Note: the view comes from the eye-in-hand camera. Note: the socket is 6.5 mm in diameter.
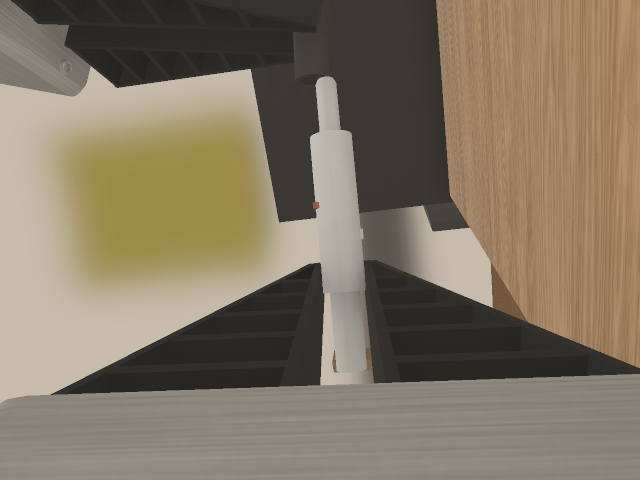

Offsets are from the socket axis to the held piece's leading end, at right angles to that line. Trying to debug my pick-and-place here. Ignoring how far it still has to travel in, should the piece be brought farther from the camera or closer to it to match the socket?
Farther
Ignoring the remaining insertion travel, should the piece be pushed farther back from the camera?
Yes.
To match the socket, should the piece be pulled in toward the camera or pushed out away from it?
Pushed out
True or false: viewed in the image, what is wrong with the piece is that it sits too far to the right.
True
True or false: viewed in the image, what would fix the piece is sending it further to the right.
False
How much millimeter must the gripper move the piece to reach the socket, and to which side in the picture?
4 mm to the left
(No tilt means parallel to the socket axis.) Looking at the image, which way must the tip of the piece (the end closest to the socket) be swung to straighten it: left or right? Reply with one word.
right
